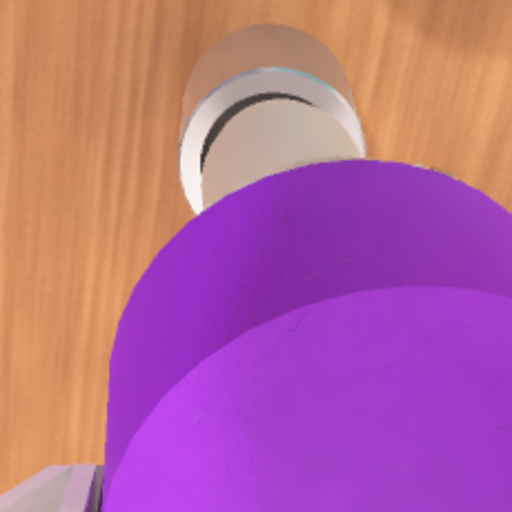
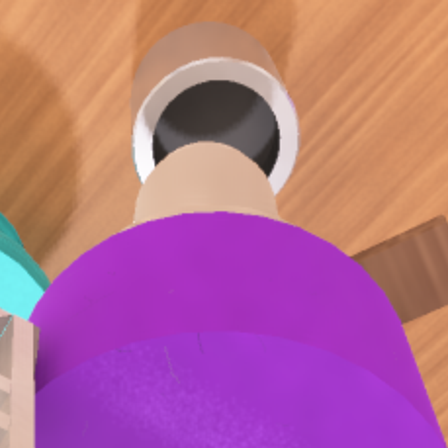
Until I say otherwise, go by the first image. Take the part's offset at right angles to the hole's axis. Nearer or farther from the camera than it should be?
nearer
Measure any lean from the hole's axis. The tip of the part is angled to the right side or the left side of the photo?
It is angled to the left side.
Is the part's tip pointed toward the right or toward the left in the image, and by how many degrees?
Toward the left, 4°
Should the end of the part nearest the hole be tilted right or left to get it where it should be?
right
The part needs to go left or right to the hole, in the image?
Left
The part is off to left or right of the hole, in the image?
Right
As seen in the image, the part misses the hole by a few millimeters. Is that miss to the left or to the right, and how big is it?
To the right, 1 mm
